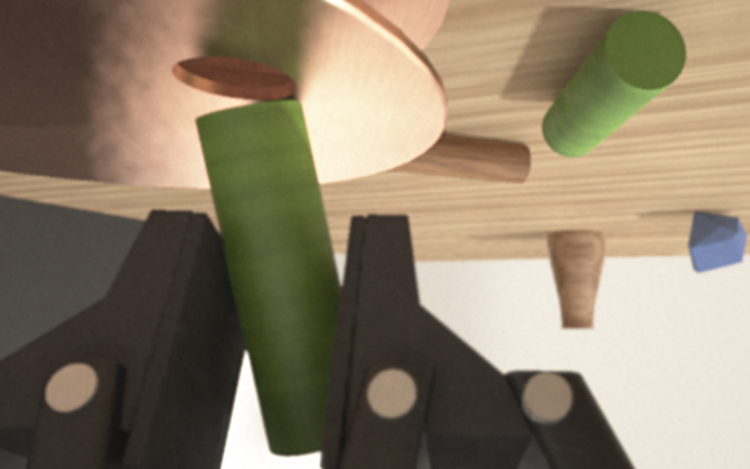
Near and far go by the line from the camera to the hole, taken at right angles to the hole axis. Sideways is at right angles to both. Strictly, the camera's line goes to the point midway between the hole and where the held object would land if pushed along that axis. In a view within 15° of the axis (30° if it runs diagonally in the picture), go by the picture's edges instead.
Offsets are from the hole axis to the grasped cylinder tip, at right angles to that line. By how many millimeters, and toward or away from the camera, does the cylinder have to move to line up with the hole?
5 mm toward the camera.
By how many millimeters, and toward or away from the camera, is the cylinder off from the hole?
5 mm away from the camera.
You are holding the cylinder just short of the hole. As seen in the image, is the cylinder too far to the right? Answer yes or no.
Yes
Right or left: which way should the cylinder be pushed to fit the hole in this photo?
It should be pushed to the left.
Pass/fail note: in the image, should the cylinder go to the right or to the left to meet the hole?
To the left
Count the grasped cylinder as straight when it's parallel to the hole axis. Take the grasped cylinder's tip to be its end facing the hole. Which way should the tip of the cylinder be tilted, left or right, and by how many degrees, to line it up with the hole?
Right, 16 degrees
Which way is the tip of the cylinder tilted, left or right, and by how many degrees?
Left, 16 degrees
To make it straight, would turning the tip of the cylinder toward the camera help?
No
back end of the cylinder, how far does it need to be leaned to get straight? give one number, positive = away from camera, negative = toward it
-8°
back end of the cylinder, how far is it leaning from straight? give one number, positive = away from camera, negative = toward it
+8°
